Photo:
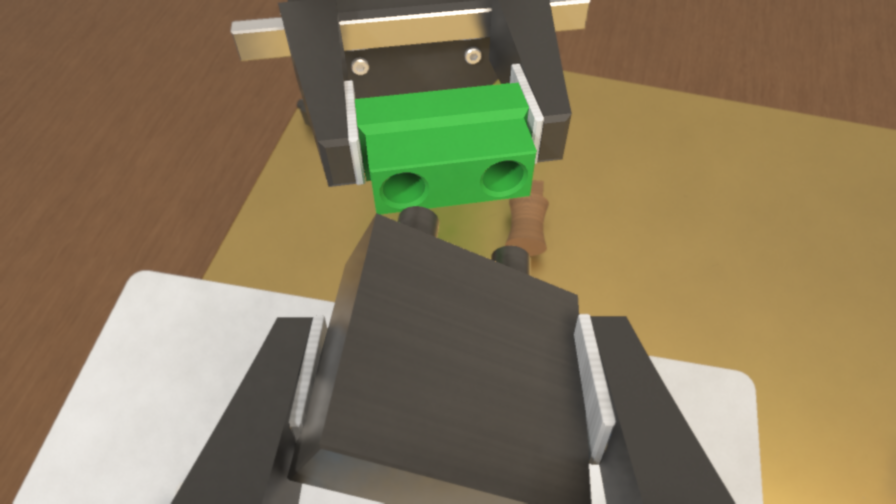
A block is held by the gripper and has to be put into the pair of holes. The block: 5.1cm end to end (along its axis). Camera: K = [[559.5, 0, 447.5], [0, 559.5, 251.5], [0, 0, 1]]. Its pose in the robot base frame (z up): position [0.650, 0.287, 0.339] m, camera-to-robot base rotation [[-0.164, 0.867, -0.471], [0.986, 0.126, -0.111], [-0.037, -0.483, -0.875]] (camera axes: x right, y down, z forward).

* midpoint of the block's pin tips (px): (466, 237)
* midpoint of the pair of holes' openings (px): (454, 185)
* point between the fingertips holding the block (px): (451, 336)
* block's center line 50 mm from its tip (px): (440, 491)
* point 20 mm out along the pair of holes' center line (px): (472, 257)
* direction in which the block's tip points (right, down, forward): [0.09, -0.76, 0.64]
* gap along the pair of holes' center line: 11 mm
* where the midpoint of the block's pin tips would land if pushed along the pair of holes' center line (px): (456, 200)
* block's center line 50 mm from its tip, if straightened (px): (528, 489)
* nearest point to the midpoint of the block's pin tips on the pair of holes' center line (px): (464, 223)
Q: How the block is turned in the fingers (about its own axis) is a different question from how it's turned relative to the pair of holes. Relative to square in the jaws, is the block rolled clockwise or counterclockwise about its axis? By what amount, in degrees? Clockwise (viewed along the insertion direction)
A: clockwise, 27°
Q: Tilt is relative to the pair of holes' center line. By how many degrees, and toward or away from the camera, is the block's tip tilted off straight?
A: 3 degrees, away from the camera.
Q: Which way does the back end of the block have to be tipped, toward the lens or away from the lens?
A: Away from the lens
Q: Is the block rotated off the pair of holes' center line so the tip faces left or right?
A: right
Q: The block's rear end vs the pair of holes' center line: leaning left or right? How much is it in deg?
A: left, 15°
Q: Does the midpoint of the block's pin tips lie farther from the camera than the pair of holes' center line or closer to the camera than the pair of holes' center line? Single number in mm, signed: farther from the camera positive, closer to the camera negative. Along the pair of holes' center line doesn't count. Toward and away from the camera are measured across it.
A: +5
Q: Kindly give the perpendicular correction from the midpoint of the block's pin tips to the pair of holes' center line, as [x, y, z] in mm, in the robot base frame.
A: [-0.7, -0.4, 4.5]
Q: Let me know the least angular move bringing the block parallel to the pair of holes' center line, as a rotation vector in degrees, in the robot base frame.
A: [-3, 0, 15]
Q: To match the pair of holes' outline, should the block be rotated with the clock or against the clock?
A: against
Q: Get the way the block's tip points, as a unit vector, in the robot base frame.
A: [-0.98, -0.07, -0.20]
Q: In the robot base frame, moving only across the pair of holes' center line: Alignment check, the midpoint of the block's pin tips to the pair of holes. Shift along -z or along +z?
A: +z
